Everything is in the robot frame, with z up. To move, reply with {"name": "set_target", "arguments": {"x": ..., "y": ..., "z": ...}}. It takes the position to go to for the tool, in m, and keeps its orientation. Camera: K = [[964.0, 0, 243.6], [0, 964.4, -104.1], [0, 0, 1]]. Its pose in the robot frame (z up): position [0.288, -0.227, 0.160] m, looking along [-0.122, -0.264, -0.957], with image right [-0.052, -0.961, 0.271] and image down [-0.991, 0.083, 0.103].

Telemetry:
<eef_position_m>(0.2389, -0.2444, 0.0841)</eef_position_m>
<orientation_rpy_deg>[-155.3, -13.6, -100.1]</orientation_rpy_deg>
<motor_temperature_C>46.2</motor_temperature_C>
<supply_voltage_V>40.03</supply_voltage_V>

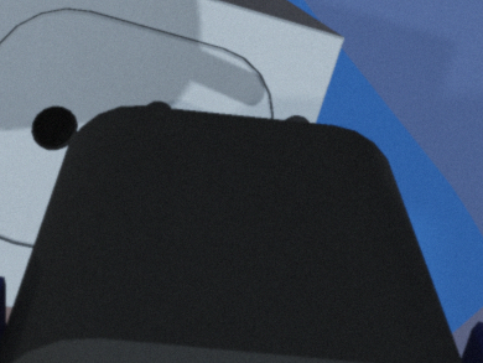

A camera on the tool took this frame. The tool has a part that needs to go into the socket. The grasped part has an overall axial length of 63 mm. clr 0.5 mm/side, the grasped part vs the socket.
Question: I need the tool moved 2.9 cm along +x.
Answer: {"name": "set_target", "arguments": {"x": 0.2679, "y": -0.2444, "z": 0.0841}}
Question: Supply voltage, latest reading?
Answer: 40.03 V
